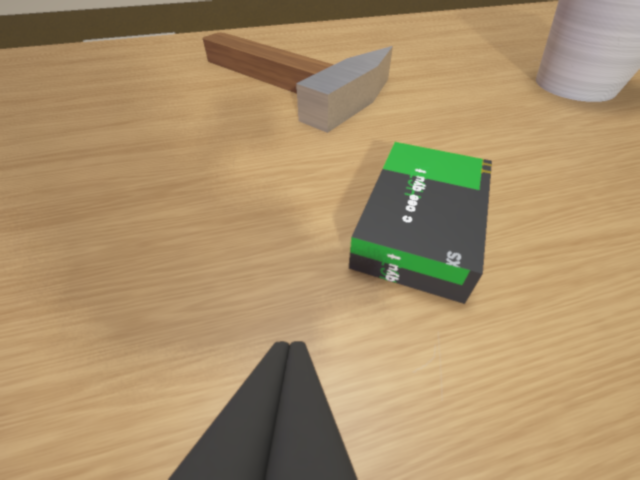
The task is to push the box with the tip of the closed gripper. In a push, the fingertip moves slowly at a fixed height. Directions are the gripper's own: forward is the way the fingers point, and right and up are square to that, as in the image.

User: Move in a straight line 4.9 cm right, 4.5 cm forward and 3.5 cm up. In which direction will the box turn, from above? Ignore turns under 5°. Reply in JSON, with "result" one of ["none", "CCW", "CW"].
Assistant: {"result": "none"}

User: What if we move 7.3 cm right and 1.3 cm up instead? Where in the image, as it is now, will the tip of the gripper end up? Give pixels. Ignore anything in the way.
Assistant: [514, 313]

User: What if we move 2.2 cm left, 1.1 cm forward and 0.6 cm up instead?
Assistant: [231, 322]

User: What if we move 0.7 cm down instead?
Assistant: [290, 371]
